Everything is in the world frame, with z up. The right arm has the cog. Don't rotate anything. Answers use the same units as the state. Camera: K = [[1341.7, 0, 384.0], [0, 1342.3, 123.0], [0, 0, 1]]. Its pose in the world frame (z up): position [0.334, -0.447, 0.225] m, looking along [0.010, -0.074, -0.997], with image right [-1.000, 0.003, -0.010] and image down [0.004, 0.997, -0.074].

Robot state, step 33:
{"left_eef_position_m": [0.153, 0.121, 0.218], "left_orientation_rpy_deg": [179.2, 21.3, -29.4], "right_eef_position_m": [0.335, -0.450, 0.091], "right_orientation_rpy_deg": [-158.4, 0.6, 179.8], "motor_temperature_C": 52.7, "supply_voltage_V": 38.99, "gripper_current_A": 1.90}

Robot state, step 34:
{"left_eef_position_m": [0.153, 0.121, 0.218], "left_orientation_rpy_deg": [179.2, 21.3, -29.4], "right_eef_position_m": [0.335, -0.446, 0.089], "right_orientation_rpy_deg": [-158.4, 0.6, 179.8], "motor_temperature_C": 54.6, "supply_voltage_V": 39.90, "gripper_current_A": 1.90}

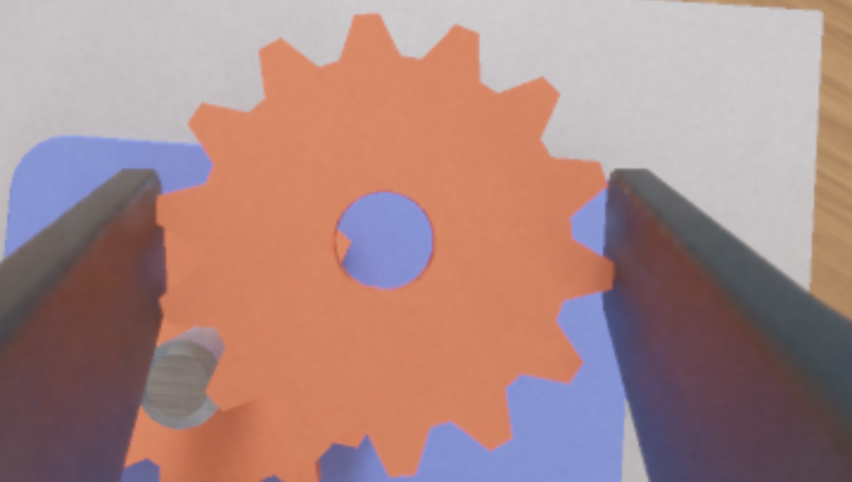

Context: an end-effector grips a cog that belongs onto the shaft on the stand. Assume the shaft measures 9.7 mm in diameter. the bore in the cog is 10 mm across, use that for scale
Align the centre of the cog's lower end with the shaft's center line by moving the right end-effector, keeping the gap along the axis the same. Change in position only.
[0.022, 0.016, 0.000]
